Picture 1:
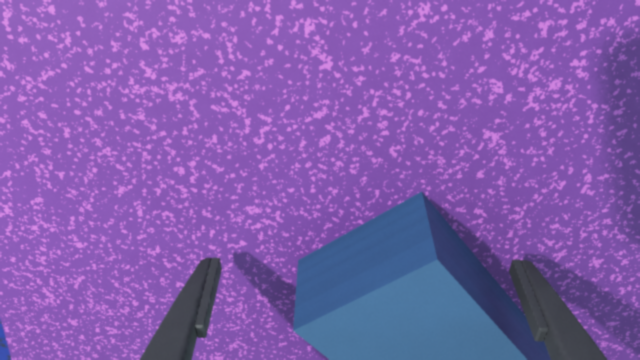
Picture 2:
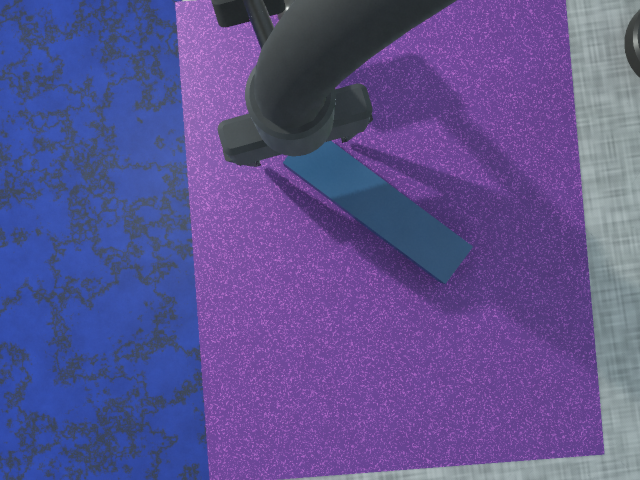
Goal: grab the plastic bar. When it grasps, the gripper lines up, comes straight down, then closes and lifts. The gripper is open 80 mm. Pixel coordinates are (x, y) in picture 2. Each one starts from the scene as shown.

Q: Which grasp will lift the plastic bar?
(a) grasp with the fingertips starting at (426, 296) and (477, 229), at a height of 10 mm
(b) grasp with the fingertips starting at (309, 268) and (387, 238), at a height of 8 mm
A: (a)

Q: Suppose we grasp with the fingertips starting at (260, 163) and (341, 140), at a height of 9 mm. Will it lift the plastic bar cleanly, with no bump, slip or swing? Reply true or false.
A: false

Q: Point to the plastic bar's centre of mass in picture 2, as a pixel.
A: (376, 205)

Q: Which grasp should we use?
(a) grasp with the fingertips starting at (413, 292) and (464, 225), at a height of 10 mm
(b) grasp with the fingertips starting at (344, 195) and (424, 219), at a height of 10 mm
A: (a)

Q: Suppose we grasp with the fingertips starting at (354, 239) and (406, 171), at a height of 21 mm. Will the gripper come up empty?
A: No

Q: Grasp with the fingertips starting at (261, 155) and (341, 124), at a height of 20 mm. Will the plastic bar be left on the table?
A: Yes

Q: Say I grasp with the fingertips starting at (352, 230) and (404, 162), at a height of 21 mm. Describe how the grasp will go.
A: It's held firmly, and lifts cleanly.

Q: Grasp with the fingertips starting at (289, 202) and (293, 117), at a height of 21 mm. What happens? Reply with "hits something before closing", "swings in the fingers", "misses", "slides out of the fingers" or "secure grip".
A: slides out of the fingers

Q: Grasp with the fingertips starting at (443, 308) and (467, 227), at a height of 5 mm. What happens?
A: A finger catches its edge, and pushes it aside.

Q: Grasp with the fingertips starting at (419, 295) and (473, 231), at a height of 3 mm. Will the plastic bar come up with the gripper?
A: Yes.

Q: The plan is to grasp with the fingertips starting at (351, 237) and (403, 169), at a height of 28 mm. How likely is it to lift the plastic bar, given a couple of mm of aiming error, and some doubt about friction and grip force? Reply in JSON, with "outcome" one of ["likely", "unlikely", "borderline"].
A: {"outcome": "unlikely"}
